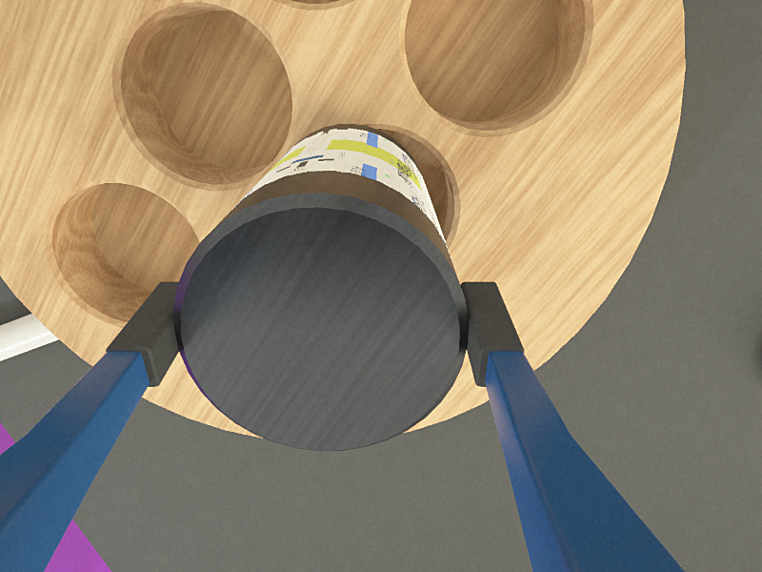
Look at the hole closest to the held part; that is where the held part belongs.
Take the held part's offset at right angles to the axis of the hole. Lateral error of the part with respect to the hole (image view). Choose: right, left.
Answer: Left
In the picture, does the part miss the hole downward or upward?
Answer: It misses upward in the picture.
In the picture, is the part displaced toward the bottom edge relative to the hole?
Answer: No
